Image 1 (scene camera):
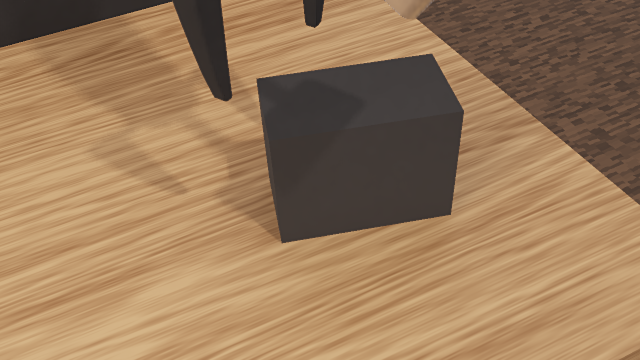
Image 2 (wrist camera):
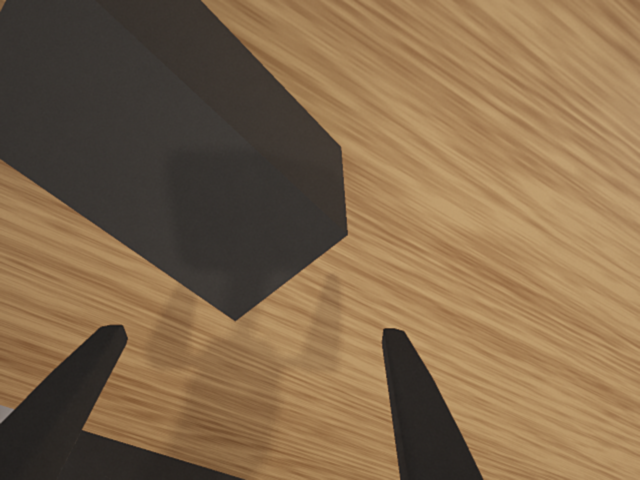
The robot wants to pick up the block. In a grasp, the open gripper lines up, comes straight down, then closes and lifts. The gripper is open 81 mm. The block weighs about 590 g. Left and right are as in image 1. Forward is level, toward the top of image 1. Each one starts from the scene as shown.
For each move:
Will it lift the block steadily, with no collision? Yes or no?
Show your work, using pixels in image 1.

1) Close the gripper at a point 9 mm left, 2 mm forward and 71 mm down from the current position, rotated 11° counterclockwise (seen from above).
Open fingertips: (239, 191) and (293, 113)
Their height above the table: 51 mm
Way in: clear.
The fingers overlap it by 39 mm from their tips.
They meet a corner or a slope.
That's too steep for friction to hold.
Answer: No

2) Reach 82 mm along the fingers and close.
Open fingertips: (245, 201) and (316, 130)
Their height above the table: 39 mm
Way in: a finger hits the block at (312, 70).
Answer: No

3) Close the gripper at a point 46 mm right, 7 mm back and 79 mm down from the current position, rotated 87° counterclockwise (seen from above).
Open fingertips: (303, 143) and (407, 190)
Their height above the table: 43 mm
Way in: a finger hits the block at (296, 82).
Answer: No

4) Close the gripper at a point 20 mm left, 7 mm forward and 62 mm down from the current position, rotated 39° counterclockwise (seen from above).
Open fingertips: (248, 98) and (251, 177)
Their height above the table: 59 mm
Way in: clear.
Between the pads: nothing. They close 4 mm to the side of it.
Answer: No
